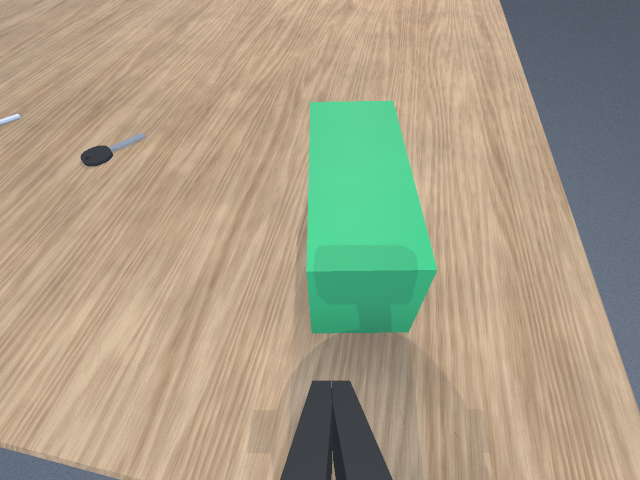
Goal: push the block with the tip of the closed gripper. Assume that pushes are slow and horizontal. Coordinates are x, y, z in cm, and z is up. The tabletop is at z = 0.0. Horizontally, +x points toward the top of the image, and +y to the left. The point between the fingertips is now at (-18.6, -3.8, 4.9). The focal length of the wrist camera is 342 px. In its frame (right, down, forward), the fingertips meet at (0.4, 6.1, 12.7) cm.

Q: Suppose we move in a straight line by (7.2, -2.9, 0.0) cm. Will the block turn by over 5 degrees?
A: Yes
